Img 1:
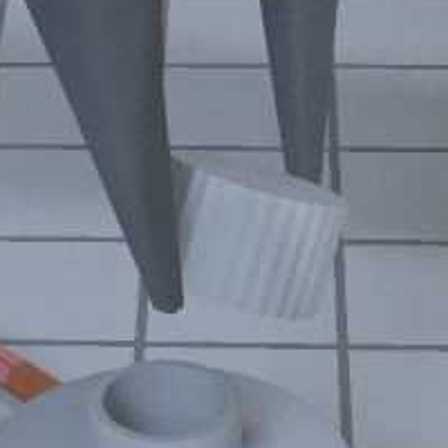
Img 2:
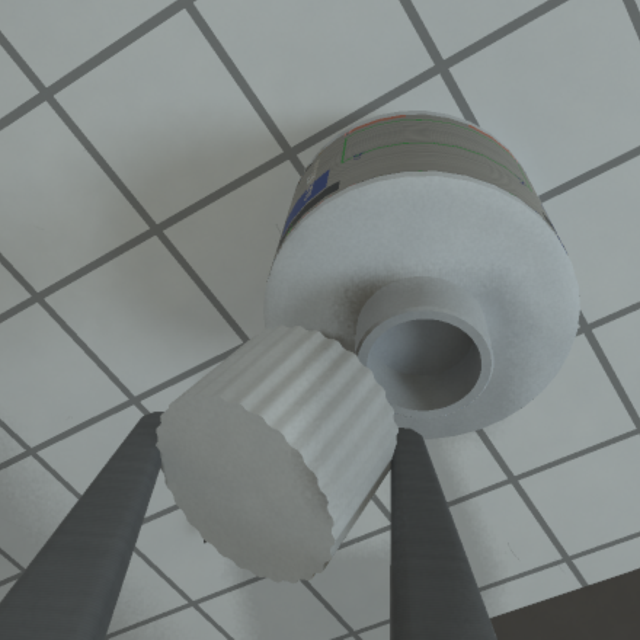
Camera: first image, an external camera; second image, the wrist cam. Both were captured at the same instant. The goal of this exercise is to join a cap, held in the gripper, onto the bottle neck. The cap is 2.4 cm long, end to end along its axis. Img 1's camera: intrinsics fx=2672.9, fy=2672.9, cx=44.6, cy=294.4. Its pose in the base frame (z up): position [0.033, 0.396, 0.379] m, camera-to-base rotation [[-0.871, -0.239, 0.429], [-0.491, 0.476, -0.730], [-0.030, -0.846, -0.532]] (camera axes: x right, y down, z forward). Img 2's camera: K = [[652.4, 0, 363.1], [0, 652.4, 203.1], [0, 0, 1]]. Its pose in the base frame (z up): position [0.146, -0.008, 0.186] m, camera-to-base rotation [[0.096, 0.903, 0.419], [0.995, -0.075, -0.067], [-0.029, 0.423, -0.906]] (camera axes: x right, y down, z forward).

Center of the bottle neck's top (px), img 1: (165, 400)
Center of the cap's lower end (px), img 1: (226, 288)
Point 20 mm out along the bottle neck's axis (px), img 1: (164, 318)
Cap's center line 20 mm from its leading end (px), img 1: (253, 197)
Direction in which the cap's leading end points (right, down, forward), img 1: [-0.27, 0.94, 0.20]
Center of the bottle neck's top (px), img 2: (423, 366)
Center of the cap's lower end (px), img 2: (313, 409)
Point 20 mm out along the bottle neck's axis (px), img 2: (429, 432)
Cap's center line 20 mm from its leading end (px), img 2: (254, 474)
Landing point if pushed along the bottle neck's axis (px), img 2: (319, 364)
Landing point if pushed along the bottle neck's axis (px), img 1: (225, 346)
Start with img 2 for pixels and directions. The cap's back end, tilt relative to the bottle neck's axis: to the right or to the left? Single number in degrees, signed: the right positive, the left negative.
-26
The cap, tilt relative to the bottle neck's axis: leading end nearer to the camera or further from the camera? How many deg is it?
Further, 3 degrees
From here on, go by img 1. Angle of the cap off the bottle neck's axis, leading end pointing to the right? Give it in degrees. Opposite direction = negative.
-16
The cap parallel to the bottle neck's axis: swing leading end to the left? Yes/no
No
